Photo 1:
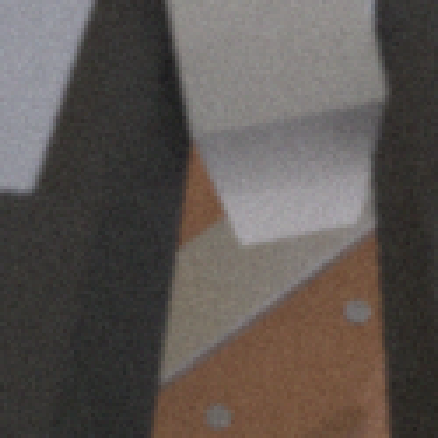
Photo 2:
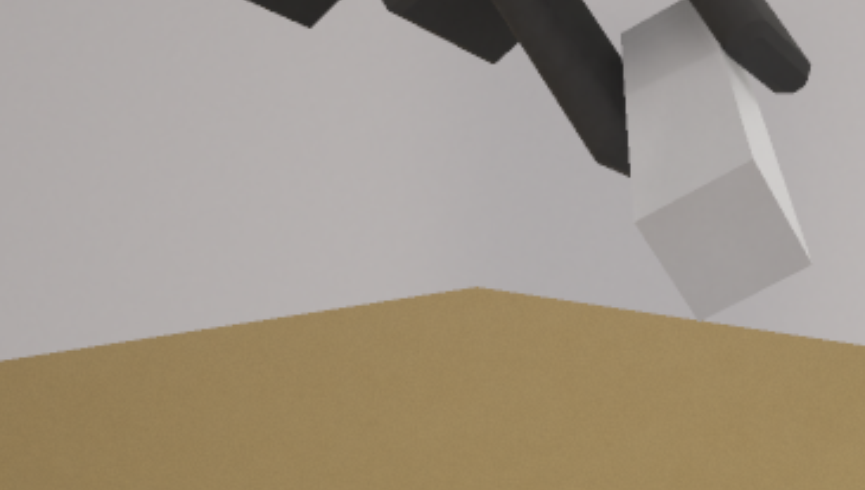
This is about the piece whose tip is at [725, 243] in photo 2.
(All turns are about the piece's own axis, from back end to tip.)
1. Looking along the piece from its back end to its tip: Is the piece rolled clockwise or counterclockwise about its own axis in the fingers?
Counterclockwise

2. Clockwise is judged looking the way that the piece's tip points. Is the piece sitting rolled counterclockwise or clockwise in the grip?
Counterclockwise
